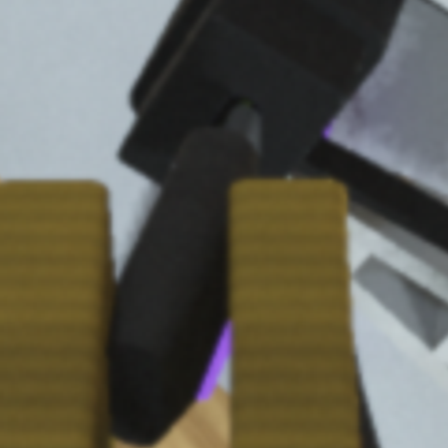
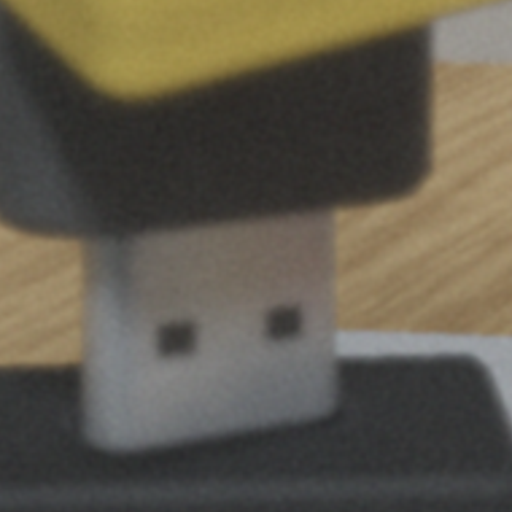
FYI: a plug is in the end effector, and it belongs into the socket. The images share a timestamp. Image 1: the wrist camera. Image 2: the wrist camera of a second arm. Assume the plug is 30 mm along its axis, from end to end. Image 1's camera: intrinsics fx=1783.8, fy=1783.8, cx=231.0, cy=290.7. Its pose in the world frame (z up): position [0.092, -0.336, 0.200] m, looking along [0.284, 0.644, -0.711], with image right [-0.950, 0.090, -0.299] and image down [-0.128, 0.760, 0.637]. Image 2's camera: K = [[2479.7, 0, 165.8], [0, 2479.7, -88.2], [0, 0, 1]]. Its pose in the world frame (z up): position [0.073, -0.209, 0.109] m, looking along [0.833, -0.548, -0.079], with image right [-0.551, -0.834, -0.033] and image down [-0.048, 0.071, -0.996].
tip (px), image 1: (244,145)
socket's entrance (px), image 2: (209,416)
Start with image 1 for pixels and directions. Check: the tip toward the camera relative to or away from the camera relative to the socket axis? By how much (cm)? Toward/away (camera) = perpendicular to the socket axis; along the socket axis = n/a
away, 0.02 cm
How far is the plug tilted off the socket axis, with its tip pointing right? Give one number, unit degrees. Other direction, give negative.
0
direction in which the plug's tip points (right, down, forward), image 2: [0.01, 0.99, 0.11]
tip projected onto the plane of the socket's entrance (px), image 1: (245,143)
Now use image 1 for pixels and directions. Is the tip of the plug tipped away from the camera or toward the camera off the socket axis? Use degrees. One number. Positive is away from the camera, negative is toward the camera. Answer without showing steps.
1
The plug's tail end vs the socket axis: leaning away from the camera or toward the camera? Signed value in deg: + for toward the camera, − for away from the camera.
1
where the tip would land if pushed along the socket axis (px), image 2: (212,435)
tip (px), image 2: (211,427)
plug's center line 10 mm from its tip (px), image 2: (209,103)
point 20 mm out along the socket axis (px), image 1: (152,291)
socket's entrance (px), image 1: (226,132)
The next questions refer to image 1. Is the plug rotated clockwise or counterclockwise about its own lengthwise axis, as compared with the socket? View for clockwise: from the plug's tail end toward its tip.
counterclockwise
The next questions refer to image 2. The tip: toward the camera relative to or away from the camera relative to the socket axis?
toward
